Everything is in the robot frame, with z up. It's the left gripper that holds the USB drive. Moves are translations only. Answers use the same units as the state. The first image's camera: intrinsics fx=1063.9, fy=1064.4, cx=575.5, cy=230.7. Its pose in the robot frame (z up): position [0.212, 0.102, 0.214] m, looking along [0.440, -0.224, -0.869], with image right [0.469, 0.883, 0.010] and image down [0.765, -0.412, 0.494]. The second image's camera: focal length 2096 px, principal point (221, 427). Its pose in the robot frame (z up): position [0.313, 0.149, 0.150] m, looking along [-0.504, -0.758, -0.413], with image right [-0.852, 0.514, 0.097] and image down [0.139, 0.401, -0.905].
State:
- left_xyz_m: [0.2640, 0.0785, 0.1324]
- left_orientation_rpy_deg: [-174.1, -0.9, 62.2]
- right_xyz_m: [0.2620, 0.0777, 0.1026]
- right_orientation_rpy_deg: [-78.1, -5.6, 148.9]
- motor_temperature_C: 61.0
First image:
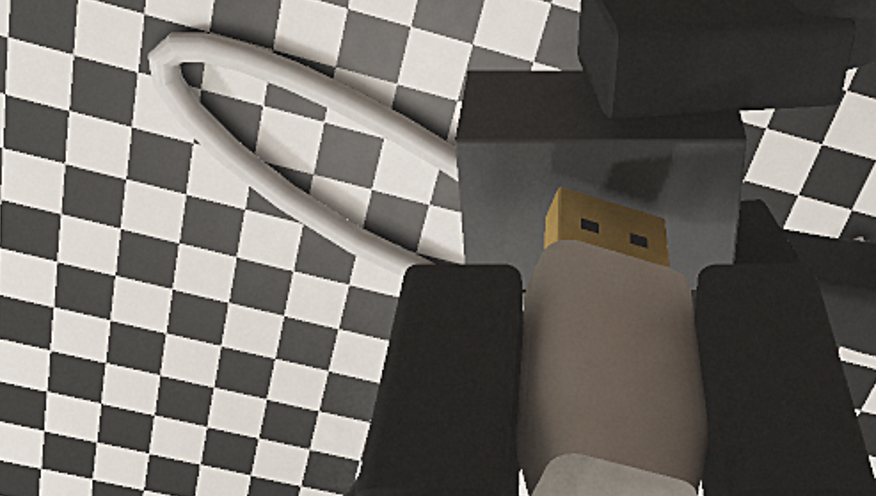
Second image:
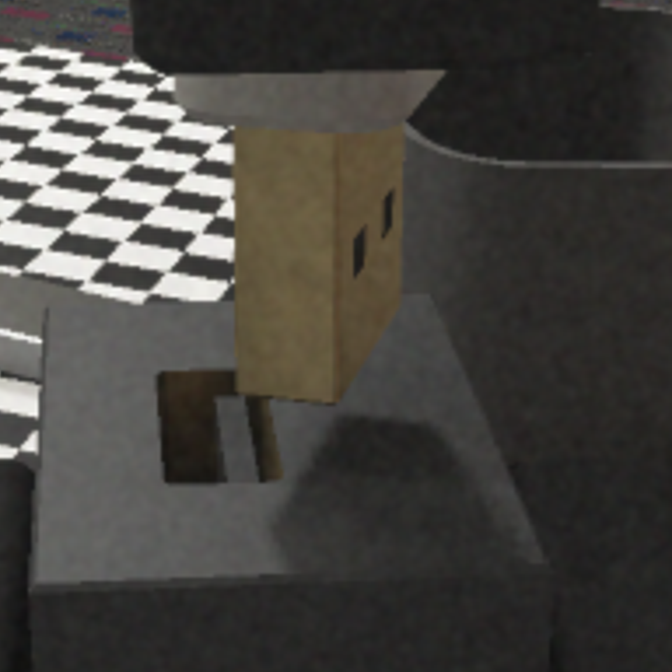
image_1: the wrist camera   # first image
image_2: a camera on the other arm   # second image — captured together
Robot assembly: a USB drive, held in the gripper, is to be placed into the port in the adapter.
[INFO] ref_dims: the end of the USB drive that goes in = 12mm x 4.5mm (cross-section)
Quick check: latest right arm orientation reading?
[-78.1, -5.6, 148.9]
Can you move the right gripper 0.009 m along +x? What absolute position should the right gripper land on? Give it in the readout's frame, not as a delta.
[0.2710, 0.0777, 0.1026]
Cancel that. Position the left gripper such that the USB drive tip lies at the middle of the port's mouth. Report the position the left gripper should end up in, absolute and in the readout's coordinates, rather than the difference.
[0.2678, 0.0765, 0.1286]
